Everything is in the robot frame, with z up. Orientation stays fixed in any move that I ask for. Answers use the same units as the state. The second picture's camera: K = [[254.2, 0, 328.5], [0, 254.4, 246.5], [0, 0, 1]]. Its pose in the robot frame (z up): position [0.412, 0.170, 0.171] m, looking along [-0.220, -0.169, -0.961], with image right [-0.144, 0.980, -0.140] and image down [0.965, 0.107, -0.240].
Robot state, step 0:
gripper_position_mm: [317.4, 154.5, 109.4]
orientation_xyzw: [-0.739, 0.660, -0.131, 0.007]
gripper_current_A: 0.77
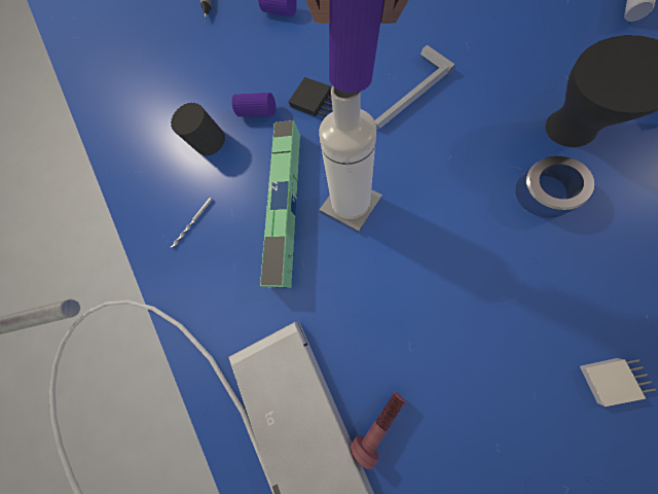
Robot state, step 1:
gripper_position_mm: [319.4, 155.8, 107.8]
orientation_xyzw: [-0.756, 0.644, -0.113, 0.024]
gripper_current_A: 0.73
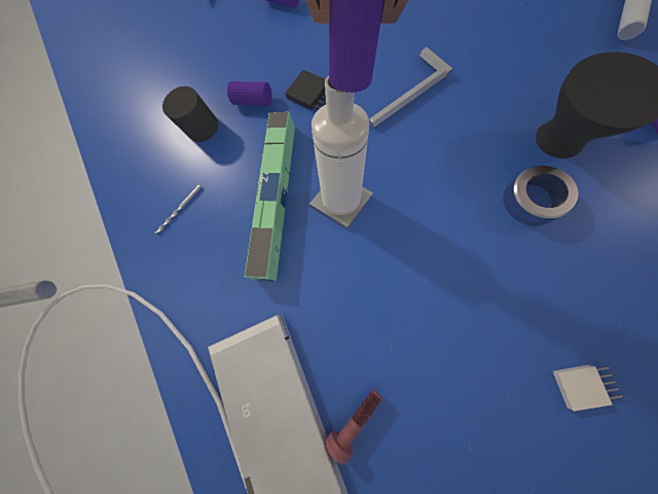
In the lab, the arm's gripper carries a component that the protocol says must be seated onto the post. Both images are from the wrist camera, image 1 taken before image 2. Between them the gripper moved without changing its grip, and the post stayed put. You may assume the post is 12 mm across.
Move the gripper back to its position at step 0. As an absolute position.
[317.4, 154.5, 109.4]
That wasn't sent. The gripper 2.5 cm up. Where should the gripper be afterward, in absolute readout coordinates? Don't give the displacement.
[319.4, 155.8, 132.8]
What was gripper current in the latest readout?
0.73 A
